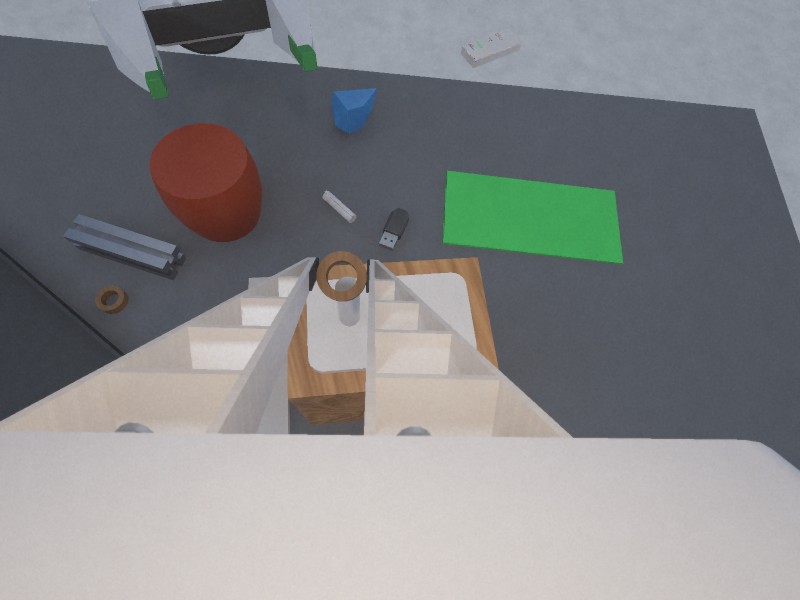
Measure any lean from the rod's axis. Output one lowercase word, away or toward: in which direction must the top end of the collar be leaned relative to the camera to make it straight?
away
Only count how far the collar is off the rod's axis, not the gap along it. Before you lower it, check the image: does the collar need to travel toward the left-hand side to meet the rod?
No
